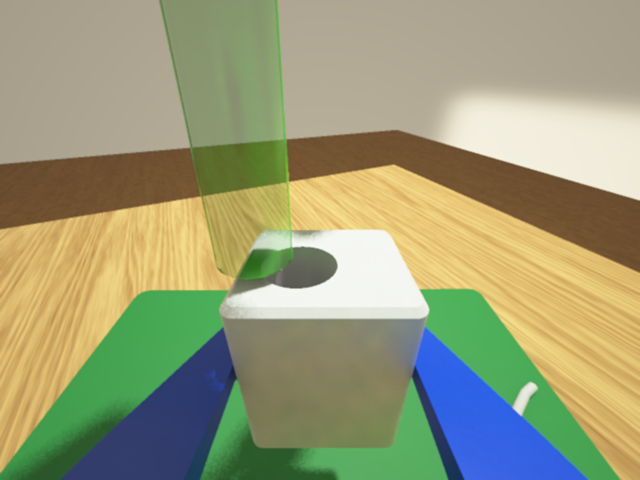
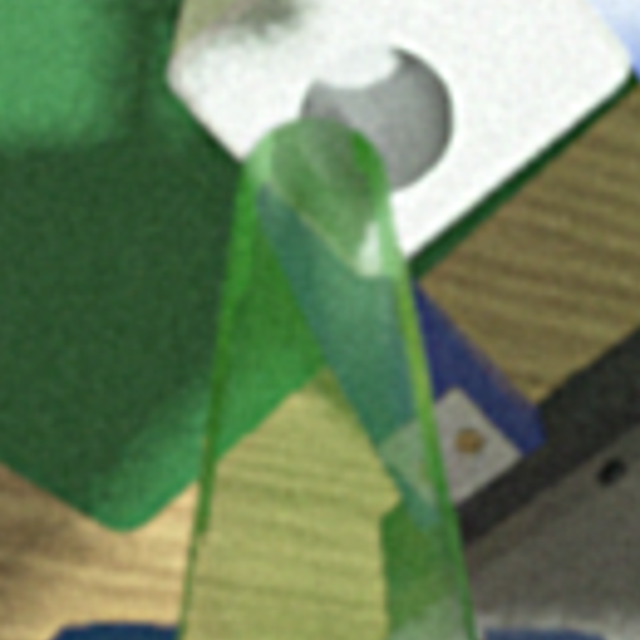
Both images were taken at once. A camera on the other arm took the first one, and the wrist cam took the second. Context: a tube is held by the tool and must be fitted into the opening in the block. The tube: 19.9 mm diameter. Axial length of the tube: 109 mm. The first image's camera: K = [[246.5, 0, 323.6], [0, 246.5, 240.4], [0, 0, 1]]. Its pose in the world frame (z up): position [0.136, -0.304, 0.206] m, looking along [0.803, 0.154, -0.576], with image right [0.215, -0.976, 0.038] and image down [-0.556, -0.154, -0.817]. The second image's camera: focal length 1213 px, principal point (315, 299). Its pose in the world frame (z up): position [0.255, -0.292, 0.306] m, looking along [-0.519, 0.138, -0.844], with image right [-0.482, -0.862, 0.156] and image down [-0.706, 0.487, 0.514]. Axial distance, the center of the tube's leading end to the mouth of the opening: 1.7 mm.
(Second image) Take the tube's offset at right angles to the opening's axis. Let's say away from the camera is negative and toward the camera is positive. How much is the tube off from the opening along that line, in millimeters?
-7 mm

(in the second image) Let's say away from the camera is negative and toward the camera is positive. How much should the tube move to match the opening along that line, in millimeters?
+7 mm

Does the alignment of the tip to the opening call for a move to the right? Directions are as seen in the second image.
yes

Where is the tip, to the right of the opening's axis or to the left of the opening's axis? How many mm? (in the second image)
10 mm left

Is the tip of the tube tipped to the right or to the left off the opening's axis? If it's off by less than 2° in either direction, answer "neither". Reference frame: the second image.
neither

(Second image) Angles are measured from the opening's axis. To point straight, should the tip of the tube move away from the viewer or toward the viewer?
toward
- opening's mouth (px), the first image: (299, 264)
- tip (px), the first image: (256, 260)
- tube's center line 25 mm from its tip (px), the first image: (243, 163)
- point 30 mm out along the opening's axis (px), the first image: (293, 148)
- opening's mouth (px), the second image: (376, 122)
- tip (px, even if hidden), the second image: (314, 187)
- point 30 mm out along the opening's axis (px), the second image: (400, 213)
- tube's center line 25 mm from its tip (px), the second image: (316, 262)
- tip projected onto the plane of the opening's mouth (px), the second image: (313, 182)
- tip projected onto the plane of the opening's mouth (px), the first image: (256, 265)

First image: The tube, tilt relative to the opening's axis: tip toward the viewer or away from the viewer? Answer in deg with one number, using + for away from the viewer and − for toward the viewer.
-3
